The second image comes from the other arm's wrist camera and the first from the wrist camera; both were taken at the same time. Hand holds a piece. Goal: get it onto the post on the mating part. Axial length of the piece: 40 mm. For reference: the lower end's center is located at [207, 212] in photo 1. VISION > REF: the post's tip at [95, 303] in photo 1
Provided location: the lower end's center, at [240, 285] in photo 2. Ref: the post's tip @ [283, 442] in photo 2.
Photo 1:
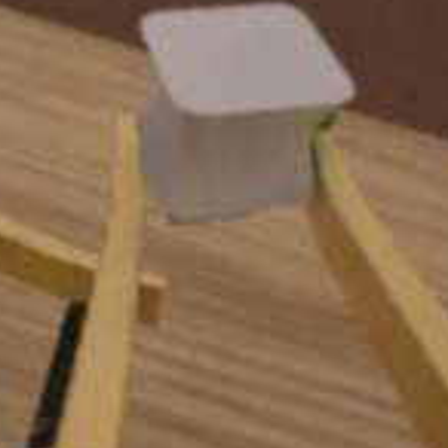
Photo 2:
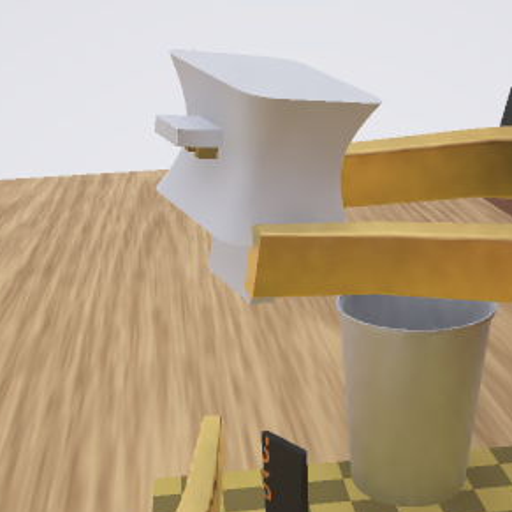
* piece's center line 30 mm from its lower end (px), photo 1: [233, 98]
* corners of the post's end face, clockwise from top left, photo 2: [259, 433], [266, 429], [308, 451], [301, 455]
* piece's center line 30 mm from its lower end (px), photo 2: [265, 132]
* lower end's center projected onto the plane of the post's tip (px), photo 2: [248, 409]
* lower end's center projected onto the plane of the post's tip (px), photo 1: [170, 311]
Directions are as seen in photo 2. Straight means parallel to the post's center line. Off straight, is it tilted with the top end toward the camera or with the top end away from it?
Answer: Top toward
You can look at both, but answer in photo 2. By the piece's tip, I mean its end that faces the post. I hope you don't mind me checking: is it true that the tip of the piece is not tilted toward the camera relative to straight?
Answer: Yes
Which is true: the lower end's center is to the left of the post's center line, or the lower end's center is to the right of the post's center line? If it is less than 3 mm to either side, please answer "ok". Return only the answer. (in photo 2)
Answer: left
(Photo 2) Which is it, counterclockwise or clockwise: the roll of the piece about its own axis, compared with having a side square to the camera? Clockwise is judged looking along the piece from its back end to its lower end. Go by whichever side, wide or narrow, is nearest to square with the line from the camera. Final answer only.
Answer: counterclockwise
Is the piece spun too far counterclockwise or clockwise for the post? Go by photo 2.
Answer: Clockwise
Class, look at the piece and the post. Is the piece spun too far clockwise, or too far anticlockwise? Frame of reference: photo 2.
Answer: clockwise
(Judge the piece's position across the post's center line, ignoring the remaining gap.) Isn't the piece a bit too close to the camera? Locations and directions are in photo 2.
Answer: No
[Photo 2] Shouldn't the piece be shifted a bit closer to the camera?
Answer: Yes
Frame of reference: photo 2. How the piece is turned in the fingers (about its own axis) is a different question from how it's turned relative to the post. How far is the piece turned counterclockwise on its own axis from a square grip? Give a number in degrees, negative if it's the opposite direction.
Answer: 10.2
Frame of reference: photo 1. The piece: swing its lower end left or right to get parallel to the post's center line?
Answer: left
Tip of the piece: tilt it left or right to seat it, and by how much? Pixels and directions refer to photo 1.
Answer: Left by 6.0°
